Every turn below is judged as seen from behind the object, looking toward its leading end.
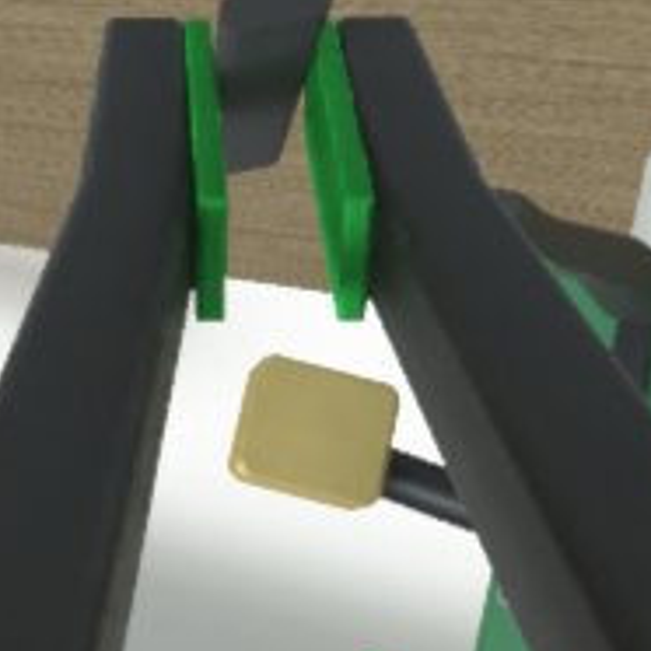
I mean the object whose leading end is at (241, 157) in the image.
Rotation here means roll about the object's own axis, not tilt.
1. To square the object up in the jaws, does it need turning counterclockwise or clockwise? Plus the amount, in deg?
11° clockwise
